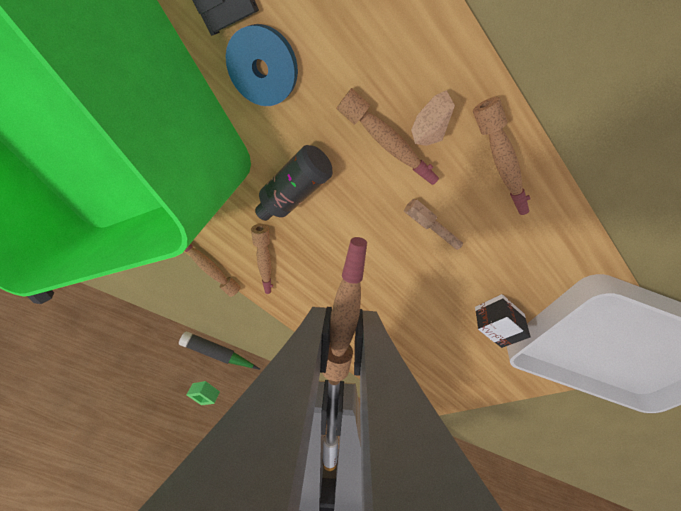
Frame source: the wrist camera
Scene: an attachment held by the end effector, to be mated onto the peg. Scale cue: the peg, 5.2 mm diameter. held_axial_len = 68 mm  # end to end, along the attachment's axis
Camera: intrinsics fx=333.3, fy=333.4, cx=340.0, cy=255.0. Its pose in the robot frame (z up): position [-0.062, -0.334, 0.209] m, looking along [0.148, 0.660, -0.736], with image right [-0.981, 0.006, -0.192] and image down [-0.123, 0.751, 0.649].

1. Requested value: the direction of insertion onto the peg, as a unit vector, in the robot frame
[0.03, 0.99, 0.11]
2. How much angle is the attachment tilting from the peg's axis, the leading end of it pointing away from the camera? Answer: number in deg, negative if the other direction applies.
+1
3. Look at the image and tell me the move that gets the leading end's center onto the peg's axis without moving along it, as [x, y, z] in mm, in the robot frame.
[0.1, 0.0, 0.0]
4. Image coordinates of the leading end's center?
(334, 368)
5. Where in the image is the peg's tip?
(334, 380)
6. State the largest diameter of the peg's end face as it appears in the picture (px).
11 px
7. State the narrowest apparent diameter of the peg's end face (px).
10 px
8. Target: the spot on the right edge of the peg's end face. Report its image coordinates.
(339, 380)
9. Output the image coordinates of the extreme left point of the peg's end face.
(328, 379)
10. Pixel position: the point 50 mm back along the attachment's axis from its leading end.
(351, 283)
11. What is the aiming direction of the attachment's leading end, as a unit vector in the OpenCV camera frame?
[-0.12, 0.80, 0.59]
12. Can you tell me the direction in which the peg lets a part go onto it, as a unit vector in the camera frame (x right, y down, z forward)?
[-0.04, 0.81, 0.58]
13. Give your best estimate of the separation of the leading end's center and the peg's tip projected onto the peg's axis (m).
0.0083 m
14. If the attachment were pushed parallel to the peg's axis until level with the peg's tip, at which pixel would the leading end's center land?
(334, 380)
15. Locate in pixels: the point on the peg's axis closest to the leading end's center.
(334, 368)
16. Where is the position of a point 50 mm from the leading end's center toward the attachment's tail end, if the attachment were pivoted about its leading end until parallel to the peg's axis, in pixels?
(339, 280)
